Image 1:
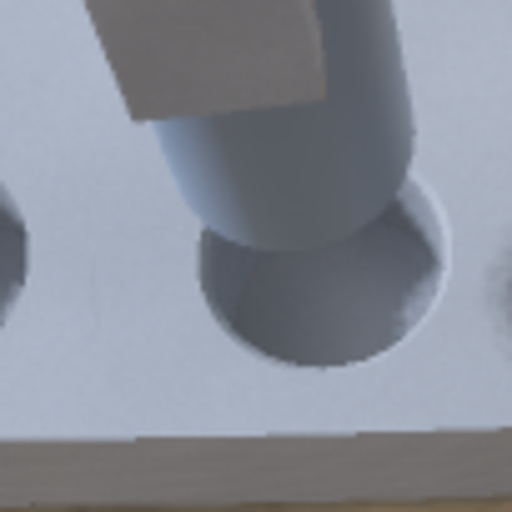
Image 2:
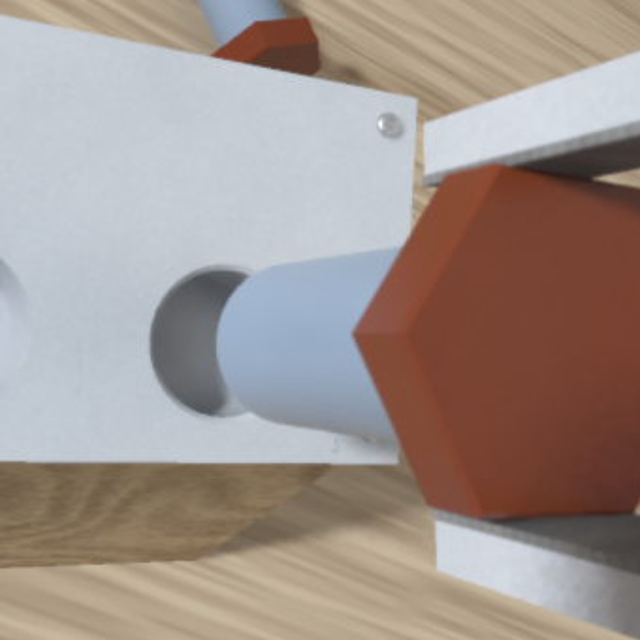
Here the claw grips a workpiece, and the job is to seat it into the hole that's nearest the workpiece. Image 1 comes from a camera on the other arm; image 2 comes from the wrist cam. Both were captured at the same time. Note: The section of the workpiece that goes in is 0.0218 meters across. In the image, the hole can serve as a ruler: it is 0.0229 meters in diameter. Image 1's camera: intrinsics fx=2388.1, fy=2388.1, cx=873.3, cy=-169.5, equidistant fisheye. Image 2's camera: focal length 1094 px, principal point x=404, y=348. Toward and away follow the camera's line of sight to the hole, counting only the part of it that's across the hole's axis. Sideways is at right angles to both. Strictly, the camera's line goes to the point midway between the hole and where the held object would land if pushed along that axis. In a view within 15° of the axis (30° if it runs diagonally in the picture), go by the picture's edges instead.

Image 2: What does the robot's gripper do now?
It's lined up and straight, so slide it straight in.
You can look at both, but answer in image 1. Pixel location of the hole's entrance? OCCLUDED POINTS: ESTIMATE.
x=324, y=252
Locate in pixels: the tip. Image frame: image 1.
x=293, y=147
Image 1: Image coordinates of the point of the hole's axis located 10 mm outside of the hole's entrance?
x=310, y=207
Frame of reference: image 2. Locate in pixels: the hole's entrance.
x=227, y=343
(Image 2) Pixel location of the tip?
x=287, y=344
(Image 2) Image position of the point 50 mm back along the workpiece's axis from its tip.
x=496, y=345
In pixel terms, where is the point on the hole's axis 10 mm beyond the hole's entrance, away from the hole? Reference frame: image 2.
x=252, y=343
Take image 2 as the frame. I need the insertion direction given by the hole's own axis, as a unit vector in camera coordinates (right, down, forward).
[-0.50, -0.01, 0.87]
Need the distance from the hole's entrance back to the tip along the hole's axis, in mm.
22 mm
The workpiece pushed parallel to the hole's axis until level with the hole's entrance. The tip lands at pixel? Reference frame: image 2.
x=228, y=343
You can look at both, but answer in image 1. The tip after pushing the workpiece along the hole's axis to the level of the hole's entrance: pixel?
x=325, y=252
